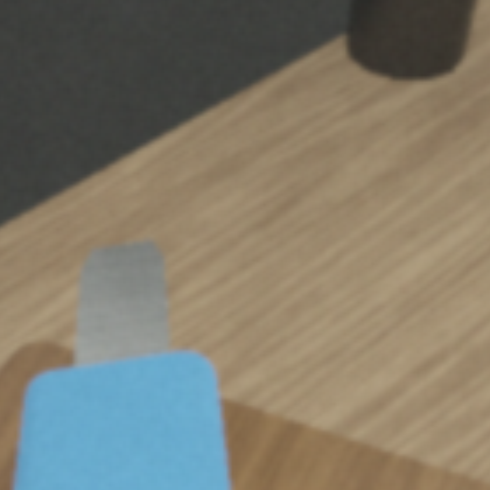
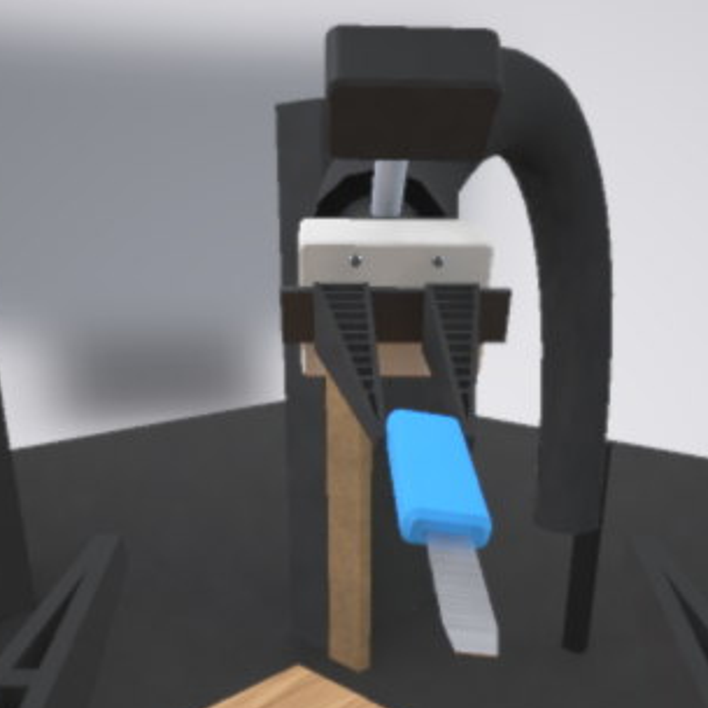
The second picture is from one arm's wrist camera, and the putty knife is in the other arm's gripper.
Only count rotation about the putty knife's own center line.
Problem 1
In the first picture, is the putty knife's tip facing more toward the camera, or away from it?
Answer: away

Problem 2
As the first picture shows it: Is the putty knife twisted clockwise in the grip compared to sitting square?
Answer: no

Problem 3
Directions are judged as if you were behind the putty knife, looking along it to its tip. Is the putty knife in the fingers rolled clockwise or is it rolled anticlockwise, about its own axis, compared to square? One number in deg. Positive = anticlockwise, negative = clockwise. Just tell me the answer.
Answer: 9

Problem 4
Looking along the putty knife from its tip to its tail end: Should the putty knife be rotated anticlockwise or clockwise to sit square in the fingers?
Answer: anticlockwise

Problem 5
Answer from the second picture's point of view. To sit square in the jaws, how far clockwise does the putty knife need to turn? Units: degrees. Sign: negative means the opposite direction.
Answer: -9
